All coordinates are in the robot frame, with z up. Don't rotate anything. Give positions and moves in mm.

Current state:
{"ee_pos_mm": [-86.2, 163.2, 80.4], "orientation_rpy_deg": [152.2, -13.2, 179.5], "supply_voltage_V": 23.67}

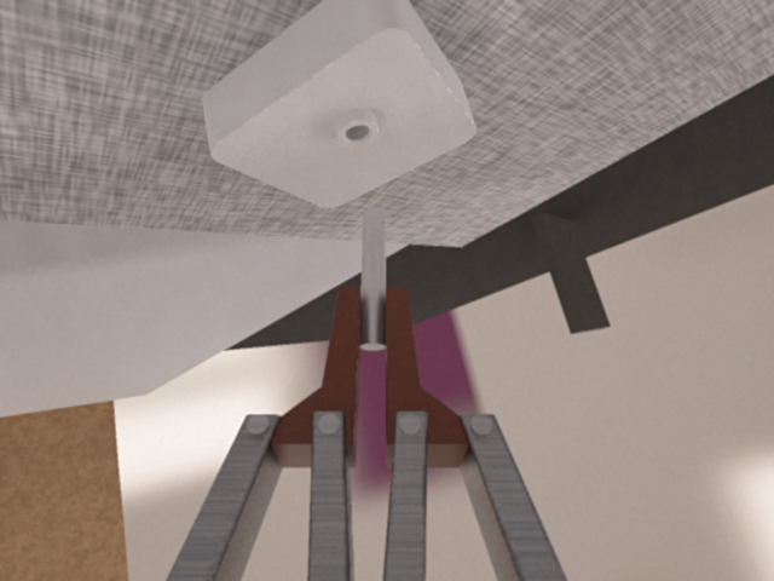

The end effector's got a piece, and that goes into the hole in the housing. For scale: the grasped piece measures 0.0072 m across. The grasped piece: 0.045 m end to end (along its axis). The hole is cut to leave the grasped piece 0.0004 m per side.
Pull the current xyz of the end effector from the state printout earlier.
[-86.2, 163.2, 80.4]

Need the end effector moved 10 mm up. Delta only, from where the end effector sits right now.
[0.0, 0.0, 10.0]

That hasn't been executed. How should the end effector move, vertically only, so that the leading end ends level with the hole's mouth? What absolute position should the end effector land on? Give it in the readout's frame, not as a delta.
[-86.2, 163.2, 55.1]
